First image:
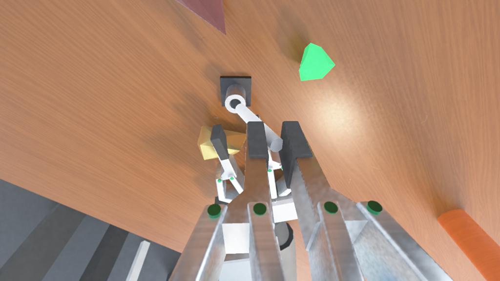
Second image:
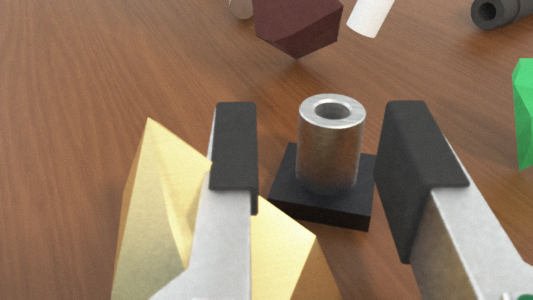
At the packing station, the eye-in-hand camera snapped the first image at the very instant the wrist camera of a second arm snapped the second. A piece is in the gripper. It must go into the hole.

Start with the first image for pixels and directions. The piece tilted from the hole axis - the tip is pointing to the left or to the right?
left
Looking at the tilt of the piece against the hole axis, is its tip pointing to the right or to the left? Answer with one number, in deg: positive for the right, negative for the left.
-19
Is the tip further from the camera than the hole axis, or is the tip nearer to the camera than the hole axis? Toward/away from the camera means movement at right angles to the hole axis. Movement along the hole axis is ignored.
nearer
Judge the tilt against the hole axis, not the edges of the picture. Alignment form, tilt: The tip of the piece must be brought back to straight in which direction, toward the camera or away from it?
The tip must be brought back 9° toward the camera.
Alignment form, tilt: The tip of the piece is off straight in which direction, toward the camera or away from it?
The tip is off straight by 9° away from the camera.
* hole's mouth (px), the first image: (235, 104)
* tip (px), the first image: (240, 108)
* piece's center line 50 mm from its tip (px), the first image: (267, 135)
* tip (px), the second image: (360, 29)
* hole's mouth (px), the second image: (332, 109)
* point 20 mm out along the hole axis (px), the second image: (338, 44)
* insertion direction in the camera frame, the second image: [-0.01, 0.82, 0.58]
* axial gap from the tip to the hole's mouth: 21.9 mm
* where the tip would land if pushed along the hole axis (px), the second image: (352, 99)
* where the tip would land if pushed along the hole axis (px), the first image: (240, 97)
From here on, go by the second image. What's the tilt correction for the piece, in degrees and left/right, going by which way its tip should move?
20° right
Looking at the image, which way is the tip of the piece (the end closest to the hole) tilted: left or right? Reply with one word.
left
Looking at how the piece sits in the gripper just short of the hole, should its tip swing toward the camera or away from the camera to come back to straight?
Its tip should swing 7° away from the camera.
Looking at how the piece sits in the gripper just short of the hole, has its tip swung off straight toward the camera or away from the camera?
Its tip has swung 7° toward the camera.
